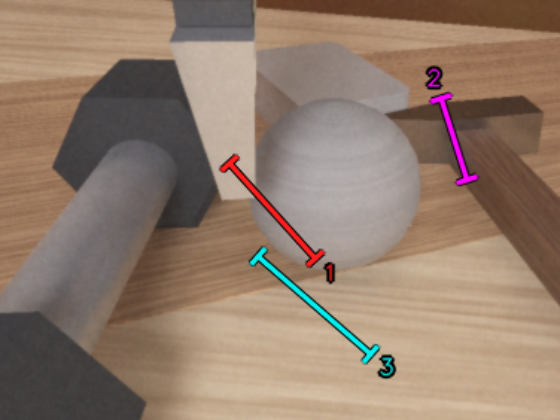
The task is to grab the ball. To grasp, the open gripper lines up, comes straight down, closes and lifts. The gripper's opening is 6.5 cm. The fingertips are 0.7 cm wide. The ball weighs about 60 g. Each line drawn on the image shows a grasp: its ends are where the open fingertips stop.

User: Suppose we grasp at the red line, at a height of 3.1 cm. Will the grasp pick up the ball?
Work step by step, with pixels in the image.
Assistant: Open fingertips: (229, 163) and (315, 258)
Way in: clear.
The fingers overlap it by 1.6 cm from their tips.
They meet a corner or a slope.
That's too steep for friction to hold.
Answer: No
